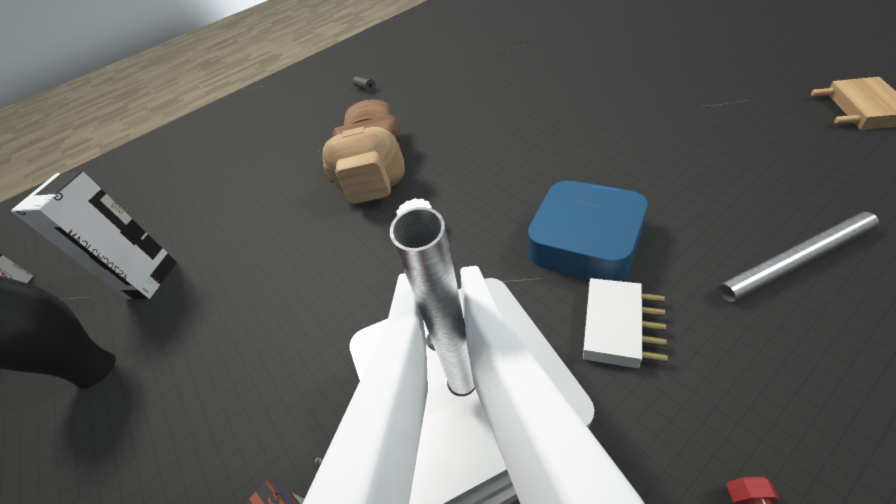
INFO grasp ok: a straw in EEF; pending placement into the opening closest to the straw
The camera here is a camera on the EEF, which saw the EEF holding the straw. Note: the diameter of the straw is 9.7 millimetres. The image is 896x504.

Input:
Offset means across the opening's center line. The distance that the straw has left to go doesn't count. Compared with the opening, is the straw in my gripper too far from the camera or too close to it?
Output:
It's too close to the camera.
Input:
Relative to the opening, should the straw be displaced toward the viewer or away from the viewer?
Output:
Away from the viewer
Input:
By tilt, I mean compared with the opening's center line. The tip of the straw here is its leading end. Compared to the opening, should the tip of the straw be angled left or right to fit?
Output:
Left.
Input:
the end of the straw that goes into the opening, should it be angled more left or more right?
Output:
left
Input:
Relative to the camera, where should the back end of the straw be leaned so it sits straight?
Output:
Away from the camera
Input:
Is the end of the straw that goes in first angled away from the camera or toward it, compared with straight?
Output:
away
